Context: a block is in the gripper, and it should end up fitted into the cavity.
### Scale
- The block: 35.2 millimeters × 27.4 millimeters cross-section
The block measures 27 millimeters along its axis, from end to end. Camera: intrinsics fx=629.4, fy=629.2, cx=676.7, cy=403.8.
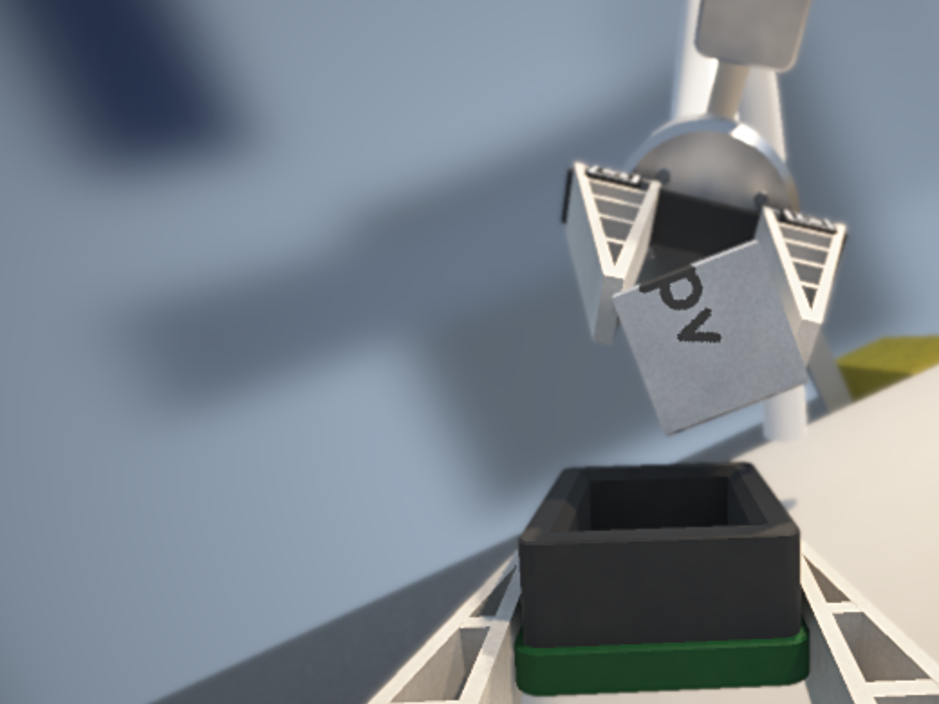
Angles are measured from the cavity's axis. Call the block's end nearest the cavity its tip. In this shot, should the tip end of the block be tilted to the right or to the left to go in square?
It should be tilted to the left.
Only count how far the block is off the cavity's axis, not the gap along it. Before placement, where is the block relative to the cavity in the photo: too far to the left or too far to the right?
It's too far to the right.
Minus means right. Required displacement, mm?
14.0 mm
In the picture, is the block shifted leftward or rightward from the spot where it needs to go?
It's shifted rightward.
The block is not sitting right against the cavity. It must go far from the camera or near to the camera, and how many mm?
Near to the camera, by 10.7 mm.
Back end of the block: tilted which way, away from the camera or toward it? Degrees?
Away from the camera, 2°
